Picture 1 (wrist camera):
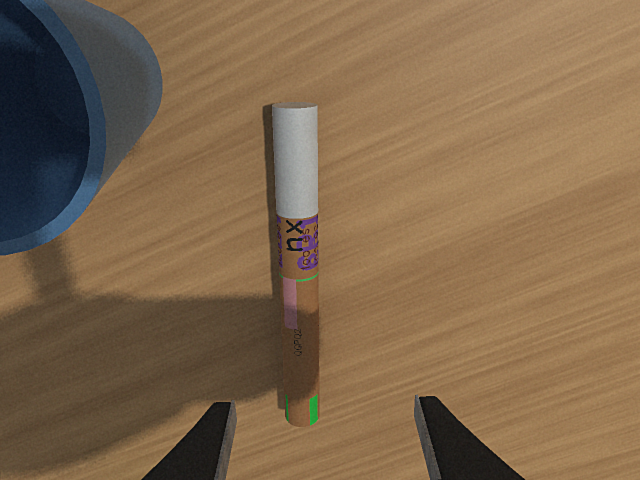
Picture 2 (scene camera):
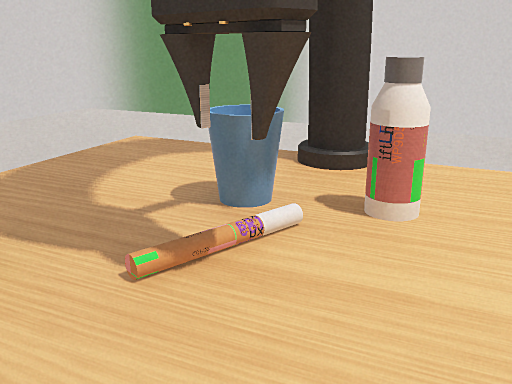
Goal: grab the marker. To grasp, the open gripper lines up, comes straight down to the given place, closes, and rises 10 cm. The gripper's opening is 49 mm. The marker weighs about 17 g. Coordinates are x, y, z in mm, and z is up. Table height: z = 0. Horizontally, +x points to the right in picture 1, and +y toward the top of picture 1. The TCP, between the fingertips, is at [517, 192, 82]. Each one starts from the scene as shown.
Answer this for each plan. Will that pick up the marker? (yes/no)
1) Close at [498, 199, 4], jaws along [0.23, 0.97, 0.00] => no
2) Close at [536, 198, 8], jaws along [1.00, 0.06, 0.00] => no
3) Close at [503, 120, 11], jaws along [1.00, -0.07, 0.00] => no
